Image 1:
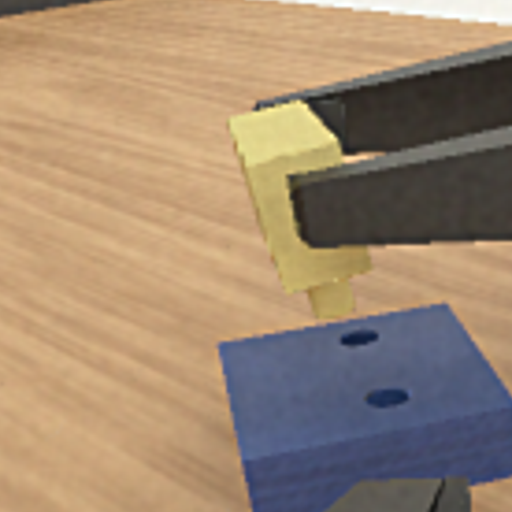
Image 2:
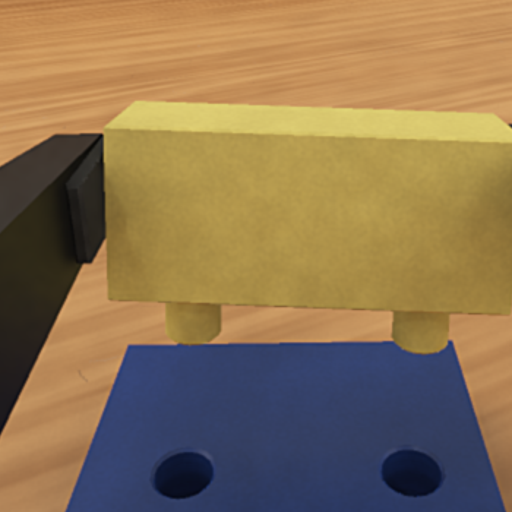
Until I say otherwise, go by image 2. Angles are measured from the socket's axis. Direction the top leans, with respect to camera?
Away from the camera.

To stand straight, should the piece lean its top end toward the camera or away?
toward

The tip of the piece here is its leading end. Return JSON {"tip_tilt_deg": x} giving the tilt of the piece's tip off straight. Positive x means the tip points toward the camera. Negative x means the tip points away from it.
{"tip_tilt_deg": 6.4}

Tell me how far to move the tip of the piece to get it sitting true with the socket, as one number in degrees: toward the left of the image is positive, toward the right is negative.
-3.6°

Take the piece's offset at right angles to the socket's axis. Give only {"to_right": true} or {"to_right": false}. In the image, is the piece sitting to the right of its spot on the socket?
{"to_right": true}

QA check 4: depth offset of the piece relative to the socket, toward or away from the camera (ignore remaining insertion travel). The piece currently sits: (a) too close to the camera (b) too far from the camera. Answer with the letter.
b
